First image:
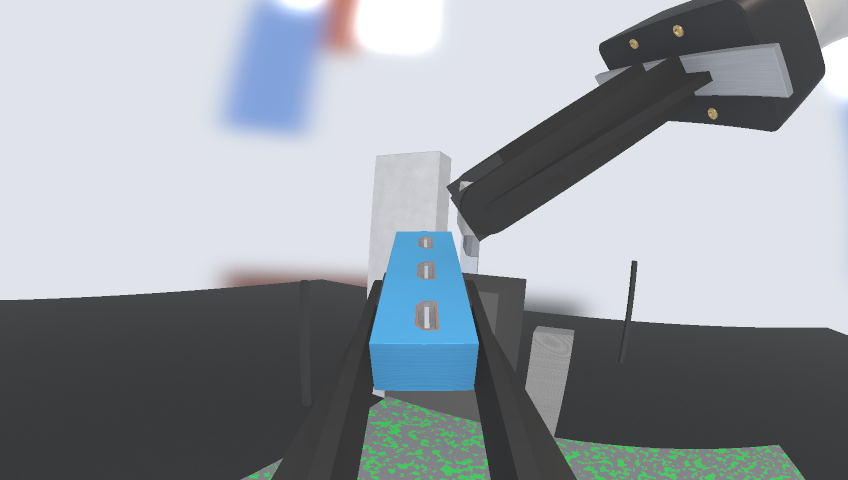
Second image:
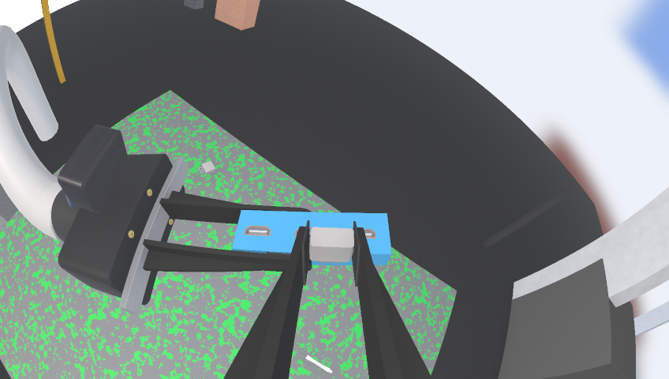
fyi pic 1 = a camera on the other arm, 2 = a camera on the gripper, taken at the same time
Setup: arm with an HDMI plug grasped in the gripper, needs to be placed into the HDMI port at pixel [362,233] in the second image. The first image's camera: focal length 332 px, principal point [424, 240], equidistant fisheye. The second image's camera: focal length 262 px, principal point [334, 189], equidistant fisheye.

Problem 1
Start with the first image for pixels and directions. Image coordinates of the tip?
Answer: [469, 251]
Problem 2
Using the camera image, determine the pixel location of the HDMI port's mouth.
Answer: [425, 242]
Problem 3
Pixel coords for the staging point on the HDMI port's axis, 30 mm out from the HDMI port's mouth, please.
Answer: [425, 176]
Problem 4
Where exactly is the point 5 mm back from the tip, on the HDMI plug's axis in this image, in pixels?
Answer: [470, 239]
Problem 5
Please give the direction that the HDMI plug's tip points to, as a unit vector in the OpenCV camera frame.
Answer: [-0.05, 0.96, 0.29]
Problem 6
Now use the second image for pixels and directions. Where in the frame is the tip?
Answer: [329, 258]
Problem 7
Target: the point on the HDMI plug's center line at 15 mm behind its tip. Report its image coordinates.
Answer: [330, 247]
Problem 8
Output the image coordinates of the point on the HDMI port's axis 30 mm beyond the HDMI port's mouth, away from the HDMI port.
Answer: [368, 203]
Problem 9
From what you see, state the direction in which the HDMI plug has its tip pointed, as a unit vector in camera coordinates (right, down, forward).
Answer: [-0.06, 0.59, 0.80]
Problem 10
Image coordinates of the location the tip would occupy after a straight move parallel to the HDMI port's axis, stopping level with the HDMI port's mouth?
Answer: [329, 260]
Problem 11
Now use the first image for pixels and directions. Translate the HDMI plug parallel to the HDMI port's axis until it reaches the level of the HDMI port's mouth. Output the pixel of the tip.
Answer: [469, 257]
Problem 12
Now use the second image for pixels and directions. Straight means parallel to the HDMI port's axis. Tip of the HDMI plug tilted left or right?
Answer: Left
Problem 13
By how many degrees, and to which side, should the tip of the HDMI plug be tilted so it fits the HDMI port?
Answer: 3° to the right
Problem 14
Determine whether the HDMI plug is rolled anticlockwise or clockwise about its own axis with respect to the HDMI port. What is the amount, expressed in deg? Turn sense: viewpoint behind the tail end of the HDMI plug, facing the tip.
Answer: 0°
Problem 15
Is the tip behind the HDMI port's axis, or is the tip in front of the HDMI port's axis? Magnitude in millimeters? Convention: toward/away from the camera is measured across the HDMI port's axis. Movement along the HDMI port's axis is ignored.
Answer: 20 mm in front
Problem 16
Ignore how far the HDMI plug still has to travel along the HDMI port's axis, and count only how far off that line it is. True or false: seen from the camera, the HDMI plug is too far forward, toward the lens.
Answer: True
